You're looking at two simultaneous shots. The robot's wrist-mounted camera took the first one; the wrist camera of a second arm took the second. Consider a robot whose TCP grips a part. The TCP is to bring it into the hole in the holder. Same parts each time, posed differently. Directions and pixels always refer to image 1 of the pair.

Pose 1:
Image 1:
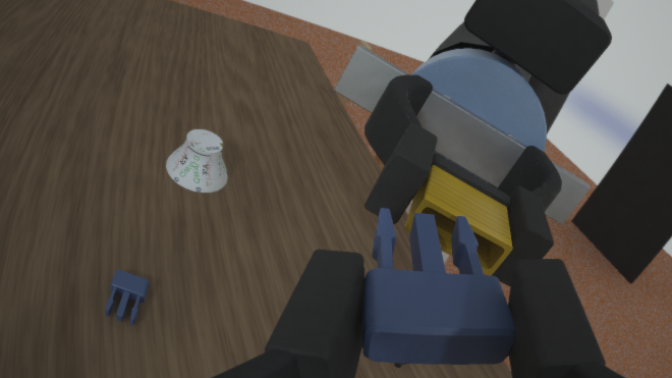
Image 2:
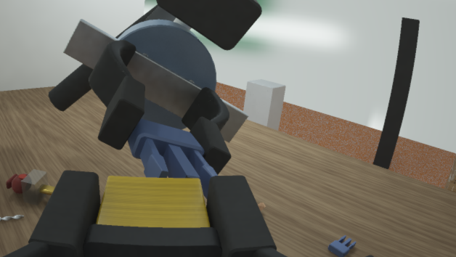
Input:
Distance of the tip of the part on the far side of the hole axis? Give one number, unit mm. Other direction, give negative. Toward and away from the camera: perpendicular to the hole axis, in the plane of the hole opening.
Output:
-5
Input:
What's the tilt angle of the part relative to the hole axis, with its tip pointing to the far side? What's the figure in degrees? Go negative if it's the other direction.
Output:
-6
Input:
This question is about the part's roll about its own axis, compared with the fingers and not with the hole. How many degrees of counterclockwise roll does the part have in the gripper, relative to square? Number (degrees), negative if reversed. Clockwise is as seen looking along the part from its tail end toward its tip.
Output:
-10
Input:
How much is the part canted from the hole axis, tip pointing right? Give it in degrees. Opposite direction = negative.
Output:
-12
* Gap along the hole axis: 3 mm

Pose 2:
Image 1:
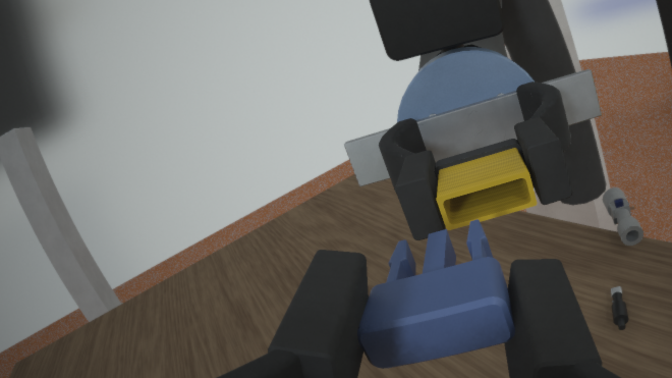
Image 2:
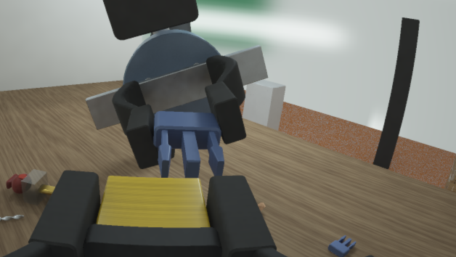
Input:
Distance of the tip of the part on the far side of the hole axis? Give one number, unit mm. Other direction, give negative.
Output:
4
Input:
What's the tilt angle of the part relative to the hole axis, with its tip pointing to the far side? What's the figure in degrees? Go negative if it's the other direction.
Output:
3
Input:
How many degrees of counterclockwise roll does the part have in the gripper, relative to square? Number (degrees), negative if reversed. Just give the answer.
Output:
20
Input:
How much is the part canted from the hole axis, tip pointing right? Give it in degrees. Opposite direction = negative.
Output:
1
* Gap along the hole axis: 16 mm

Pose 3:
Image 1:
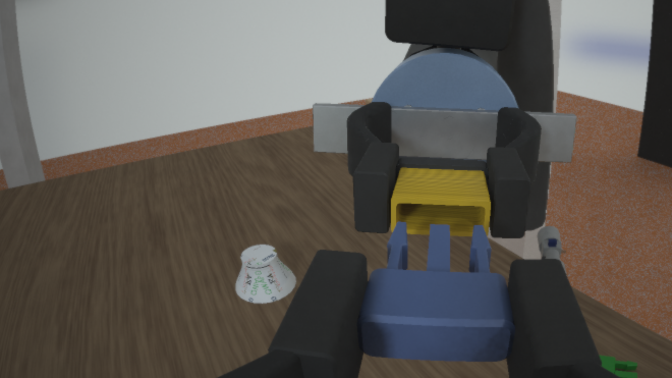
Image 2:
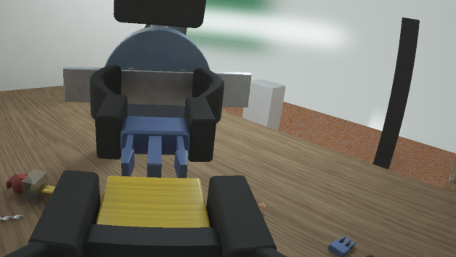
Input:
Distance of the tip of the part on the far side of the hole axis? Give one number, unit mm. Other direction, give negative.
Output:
0
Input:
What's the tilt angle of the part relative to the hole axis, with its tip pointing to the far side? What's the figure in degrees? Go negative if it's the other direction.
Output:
0
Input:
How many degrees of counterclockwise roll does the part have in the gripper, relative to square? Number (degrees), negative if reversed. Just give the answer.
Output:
0
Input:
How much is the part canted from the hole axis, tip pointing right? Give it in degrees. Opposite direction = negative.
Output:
0
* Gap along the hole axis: 11 mm
